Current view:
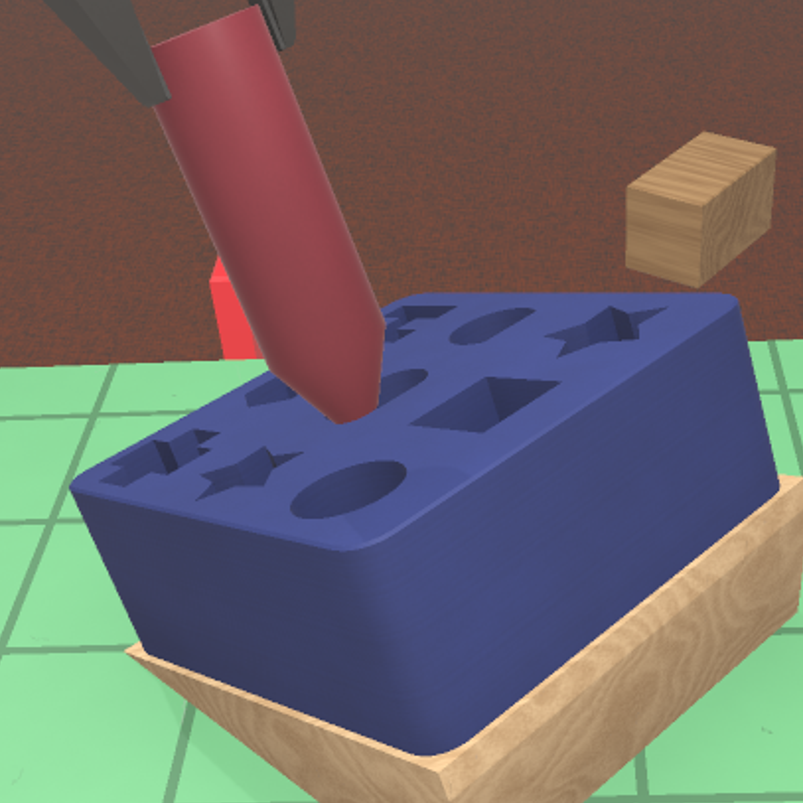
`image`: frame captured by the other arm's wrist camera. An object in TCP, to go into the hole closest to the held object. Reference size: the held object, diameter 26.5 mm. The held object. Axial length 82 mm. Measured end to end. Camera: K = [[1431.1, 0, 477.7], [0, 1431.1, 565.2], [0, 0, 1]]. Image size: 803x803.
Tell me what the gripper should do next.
Tilt the object's tail end 3° right, pivoting on its tip. Shift the object 7.2 mm left. Then guide it straight in.
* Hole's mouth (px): [348, 488]
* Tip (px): [355, 412]
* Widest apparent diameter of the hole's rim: 123 px
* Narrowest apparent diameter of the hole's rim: 43 px
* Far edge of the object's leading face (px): [353, 406]
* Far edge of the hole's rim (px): [341, 469]
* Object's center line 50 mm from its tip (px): [262, 191]
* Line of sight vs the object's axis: 74°
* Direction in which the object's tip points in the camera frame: [0.34, 0.85, 0.40]
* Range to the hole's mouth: 31.6 cm
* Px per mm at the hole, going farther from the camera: 1.6
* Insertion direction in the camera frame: [0.29, 0.86, 0.42]
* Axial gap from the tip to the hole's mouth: 15.8 mm
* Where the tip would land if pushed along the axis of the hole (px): [379, 477]
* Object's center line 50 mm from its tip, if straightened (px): [274, 187]
